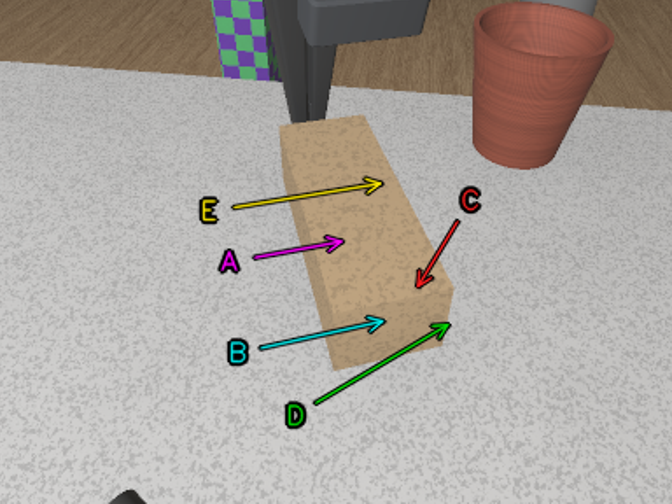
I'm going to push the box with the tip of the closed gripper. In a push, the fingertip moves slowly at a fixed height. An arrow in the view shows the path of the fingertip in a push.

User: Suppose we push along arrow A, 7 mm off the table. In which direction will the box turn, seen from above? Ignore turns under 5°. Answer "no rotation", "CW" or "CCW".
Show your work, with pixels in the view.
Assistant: The push goes from [254, 257] to [341, 241].
In the view, it goes mostly right.
The center of mass is at [351, 223]. Projected to the push's height, it's at [350, 241].
The push's line passes through the center of mass.
Pushing right, through the center of mass, slides it with almost no turn.
Answer: no rotation
